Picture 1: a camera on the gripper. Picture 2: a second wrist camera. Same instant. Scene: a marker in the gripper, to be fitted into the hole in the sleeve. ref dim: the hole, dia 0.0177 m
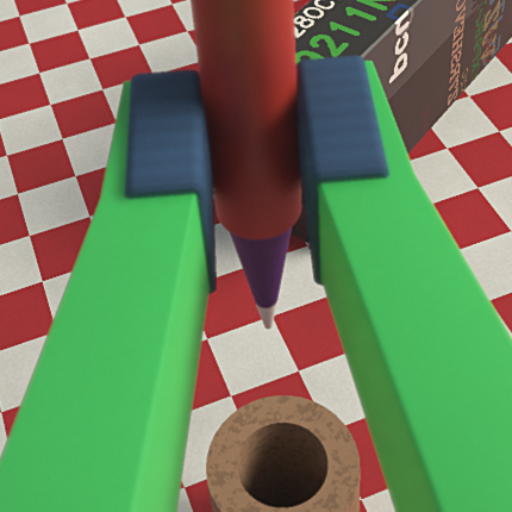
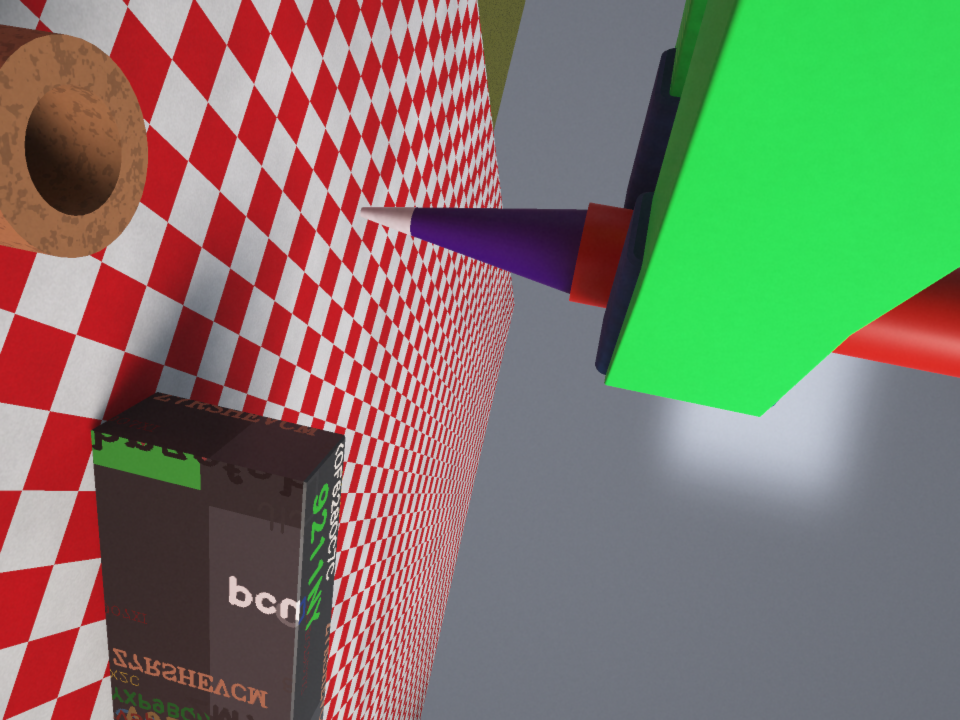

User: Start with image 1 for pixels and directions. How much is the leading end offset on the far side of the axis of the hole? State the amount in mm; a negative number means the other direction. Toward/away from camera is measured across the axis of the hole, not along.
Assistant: 2.2
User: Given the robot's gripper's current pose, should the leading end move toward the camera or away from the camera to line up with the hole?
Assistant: Toward
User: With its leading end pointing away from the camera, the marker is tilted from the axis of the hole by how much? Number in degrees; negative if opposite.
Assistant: 0.0
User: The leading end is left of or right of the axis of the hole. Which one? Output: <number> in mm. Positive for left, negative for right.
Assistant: 0.5
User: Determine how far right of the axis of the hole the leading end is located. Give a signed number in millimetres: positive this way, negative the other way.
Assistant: -0.5
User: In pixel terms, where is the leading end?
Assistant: (268, 326)
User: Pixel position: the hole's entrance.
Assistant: (282, 463)
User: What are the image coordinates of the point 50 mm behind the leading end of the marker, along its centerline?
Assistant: (250, 107)
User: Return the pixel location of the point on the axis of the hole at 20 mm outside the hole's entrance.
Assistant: (277, 407)
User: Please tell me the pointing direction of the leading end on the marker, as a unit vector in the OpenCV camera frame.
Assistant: [0.07, 0.76, 0.65]
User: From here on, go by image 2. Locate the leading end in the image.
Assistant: (361, 211)
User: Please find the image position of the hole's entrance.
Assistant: (77, 152)
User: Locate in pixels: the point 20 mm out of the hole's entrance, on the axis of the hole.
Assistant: (208, 176)
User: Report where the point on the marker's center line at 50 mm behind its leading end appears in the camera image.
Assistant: (737, 281)
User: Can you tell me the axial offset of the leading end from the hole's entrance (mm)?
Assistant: 41.7 mm
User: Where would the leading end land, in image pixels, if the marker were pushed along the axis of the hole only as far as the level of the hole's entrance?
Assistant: (87, 161)
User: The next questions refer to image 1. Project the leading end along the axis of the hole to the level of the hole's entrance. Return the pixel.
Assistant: (279, 453)
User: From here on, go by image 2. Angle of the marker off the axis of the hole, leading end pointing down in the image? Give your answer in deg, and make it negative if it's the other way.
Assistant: -0.1
